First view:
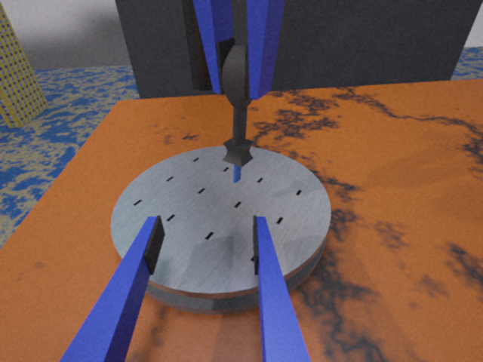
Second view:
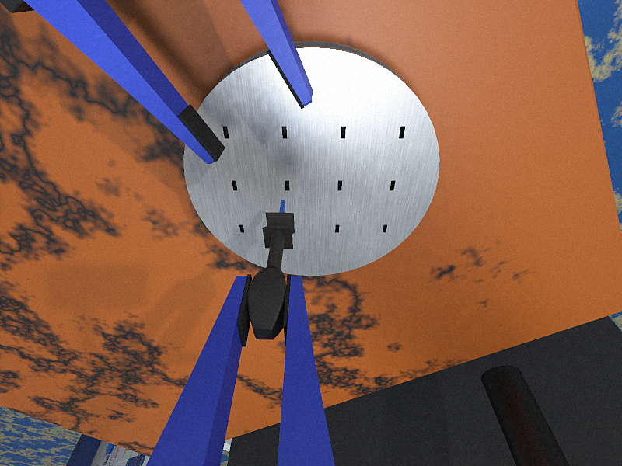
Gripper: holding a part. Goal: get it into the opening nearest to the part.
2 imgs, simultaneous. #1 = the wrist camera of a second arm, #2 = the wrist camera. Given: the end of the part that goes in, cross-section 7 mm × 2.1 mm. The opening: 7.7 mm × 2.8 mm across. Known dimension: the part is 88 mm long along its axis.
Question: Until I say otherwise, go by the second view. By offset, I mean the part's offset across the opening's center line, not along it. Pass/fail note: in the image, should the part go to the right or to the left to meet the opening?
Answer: To the right
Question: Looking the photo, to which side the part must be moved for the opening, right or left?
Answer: Right
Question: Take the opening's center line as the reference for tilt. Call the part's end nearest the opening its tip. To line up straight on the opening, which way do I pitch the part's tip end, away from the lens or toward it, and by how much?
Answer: Away from the lens, 5.9°
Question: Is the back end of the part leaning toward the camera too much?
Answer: No
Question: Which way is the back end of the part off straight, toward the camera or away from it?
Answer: Away from the camera, by 5.9°.
